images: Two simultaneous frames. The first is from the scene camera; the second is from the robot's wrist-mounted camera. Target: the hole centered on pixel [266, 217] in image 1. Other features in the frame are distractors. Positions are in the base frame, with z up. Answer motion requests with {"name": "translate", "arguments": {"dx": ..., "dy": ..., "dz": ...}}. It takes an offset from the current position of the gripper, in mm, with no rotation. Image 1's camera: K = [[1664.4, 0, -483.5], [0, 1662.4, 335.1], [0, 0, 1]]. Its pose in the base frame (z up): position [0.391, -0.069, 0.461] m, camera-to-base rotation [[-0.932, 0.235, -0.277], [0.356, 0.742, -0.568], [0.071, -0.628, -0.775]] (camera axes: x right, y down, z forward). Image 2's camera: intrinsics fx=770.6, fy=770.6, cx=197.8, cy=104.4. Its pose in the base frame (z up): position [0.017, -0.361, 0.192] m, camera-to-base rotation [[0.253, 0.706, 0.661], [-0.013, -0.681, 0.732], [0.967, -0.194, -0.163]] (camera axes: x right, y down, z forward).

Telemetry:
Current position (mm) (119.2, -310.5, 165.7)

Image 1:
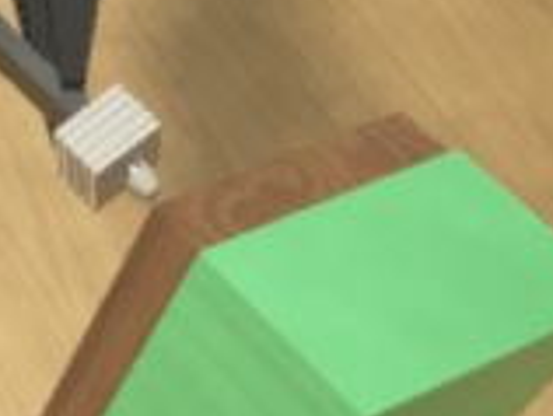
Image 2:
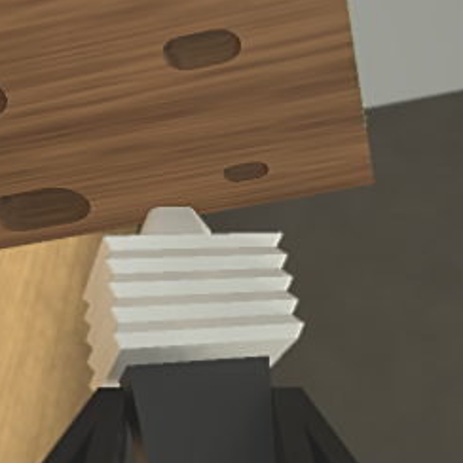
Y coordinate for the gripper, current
-310.5 mm
